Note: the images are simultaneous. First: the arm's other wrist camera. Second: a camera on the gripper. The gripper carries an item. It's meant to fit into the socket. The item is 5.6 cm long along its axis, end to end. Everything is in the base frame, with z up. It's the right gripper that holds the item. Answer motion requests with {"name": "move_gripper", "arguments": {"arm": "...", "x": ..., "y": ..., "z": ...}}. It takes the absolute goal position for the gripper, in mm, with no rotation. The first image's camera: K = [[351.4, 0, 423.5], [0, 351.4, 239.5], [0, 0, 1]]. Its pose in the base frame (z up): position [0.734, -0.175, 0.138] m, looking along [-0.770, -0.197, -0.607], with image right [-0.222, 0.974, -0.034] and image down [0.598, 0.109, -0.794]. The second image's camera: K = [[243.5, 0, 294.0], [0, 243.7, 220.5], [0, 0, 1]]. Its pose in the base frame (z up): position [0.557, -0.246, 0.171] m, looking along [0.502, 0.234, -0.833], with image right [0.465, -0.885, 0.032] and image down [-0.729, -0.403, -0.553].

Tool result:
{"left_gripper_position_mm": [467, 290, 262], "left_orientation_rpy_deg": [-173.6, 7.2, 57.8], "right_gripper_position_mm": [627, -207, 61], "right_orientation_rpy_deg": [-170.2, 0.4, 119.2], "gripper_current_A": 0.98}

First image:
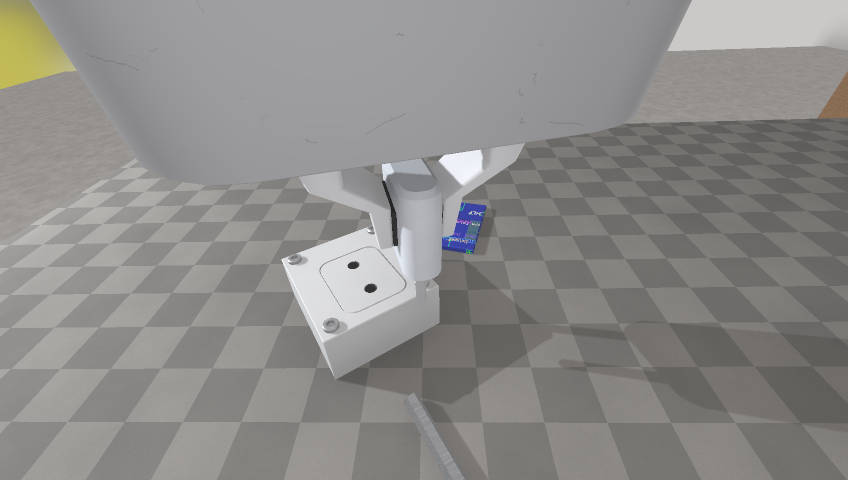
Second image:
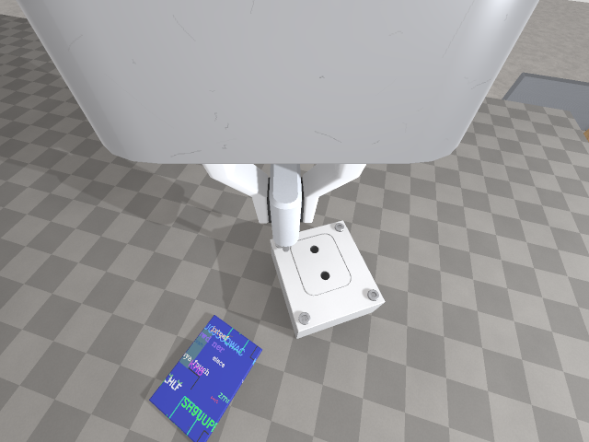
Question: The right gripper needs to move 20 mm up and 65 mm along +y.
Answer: {"name": "move_gripper", "arguments": {"arm": "right", "x": 627, "y": -142, "z": 81}}

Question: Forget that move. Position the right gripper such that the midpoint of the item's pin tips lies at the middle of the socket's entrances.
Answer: {"name": "move_gripper", "arguments": {"arm": "right", "x": 623, "y": -234, "z": 57}}
